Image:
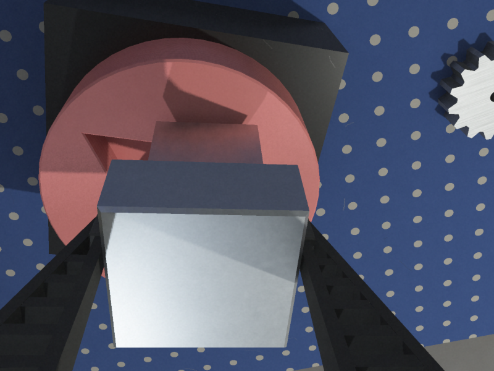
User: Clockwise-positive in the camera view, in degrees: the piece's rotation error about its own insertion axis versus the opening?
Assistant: -6.5°
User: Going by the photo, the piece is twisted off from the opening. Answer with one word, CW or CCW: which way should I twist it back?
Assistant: CW
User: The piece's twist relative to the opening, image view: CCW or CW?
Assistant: CCW
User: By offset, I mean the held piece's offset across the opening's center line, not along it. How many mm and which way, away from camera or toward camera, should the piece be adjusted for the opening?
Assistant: 15.5 mm away from the camera.
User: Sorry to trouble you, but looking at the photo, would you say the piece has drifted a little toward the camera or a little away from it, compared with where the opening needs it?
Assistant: toward
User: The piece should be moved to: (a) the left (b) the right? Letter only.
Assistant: a
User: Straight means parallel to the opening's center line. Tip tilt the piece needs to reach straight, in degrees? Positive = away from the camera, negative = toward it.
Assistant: +3.1°
